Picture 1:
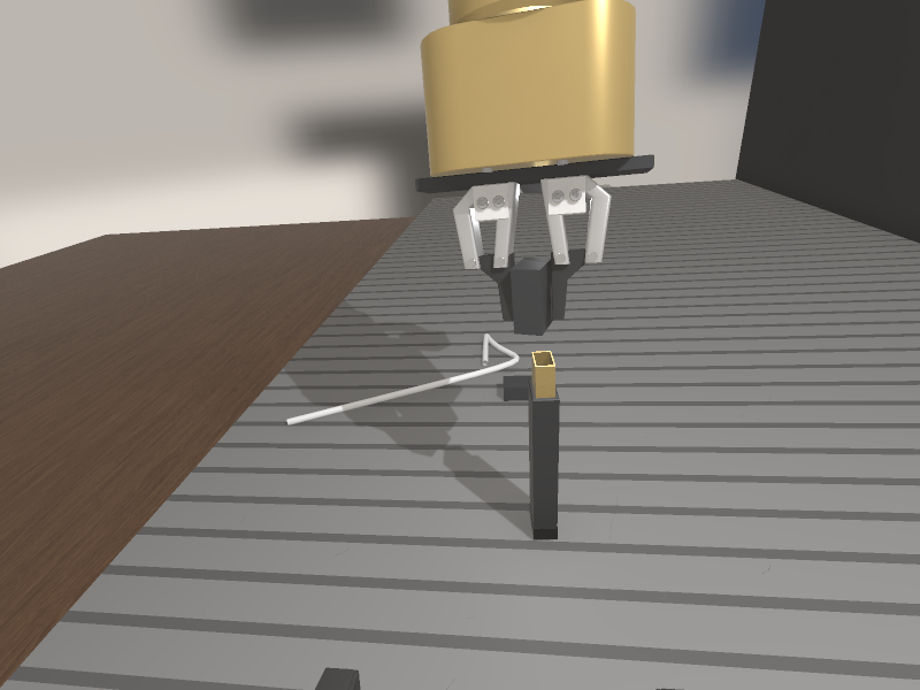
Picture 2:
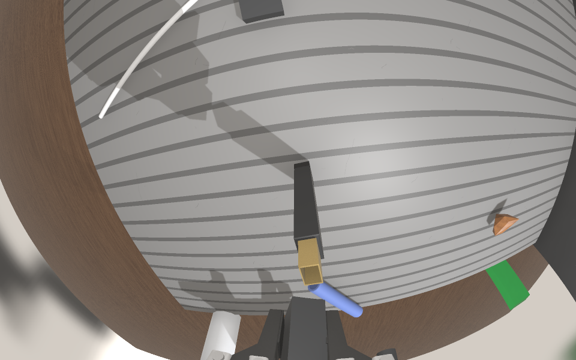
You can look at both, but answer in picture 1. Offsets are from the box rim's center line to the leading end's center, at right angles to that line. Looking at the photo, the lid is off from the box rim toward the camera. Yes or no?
Yes
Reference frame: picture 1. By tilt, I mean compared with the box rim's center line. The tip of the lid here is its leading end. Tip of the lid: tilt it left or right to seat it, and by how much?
Left by 2°
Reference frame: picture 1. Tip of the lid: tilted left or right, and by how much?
Right by 2°
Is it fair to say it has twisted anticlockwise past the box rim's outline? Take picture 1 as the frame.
No
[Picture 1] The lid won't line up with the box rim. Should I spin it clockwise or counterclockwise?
Spin it 23° counterclockwise.
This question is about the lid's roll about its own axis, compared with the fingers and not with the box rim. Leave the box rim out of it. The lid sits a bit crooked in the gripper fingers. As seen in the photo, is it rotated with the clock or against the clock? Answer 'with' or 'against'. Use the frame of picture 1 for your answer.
with
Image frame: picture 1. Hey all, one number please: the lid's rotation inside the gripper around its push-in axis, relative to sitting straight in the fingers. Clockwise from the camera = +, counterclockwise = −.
12°
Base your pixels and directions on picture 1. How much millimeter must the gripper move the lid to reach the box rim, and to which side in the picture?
4.8 mm to the right
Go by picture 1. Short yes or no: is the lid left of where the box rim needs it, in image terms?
Yes
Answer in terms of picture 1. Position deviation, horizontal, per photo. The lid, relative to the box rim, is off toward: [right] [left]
Left
